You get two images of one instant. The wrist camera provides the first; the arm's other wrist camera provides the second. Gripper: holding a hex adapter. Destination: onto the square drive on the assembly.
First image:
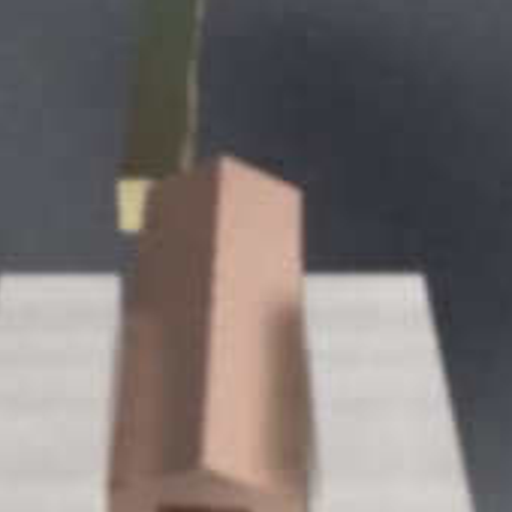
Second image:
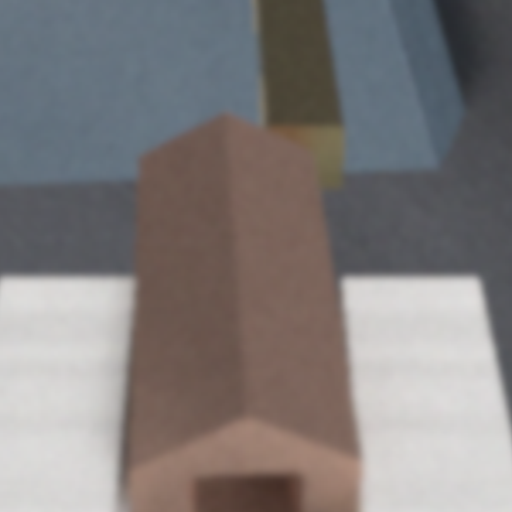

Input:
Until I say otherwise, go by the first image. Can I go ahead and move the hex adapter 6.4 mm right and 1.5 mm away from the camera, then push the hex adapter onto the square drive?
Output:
Not yet. That move goes the wrong way. Move the hex adapter 6.4 mm left and 1.5 mm away from the camera. Then push it straight on.
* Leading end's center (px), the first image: (222, 218)
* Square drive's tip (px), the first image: (153, 206)
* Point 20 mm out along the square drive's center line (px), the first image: (137, 388)
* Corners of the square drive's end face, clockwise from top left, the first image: (118, 180), (187, 181), (188, 231), (121, 229)
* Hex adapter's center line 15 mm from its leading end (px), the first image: (214, 354)
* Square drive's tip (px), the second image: (304, 158)
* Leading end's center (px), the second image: (225, 191)
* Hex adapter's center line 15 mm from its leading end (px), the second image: (234, 328)
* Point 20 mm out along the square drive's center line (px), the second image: (325, 341)
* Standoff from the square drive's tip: 2.6 mm
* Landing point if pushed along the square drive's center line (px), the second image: (225, 171)
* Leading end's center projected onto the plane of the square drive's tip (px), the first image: (222, 198)
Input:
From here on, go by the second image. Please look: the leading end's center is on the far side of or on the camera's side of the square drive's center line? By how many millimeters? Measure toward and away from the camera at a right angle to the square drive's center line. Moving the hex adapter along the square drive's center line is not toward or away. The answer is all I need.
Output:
0.8 mm to the far side
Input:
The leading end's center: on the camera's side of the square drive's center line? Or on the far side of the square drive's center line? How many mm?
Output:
0.8 mm to the far side
